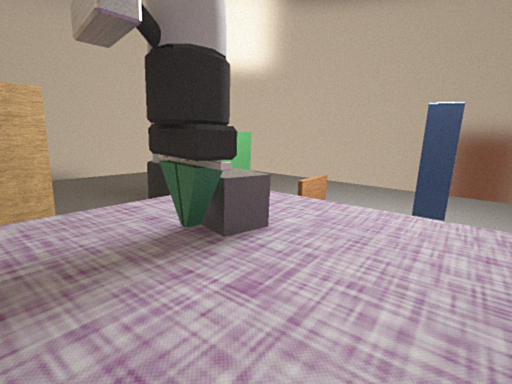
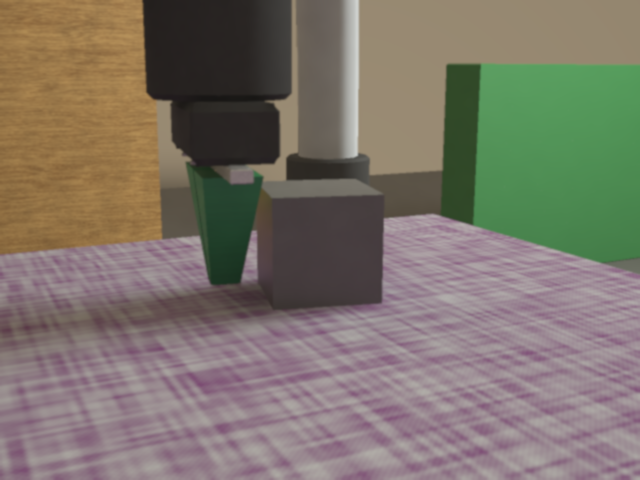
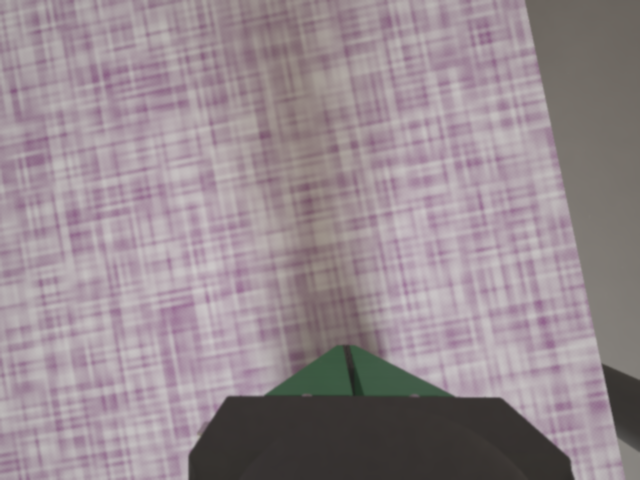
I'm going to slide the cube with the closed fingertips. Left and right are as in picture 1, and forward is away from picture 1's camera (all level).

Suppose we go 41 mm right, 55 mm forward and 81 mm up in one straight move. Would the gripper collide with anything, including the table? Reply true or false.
true
